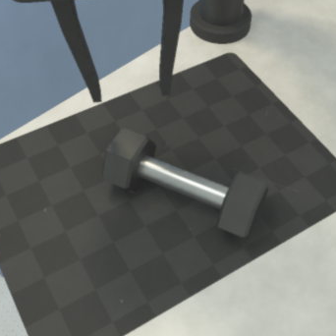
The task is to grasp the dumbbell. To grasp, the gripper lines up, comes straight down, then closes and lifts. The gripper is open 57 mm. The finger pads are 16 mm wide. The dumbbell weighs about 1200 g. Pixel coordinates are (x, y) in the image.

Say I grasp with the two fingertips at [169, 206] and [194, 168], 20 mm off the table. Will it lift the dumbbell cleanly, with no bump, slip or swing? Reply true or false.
true
